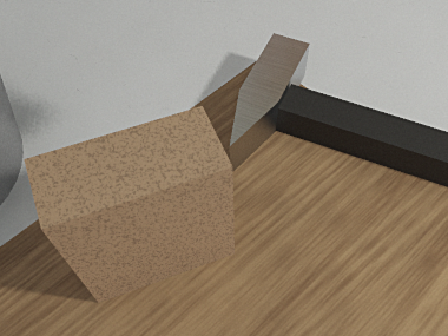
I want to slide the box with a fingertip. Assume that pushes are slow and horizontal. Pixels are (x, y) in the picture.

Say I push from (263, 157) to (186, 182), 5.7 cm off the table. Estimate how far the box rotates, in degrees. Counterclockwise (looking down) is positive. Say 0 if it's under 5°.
0
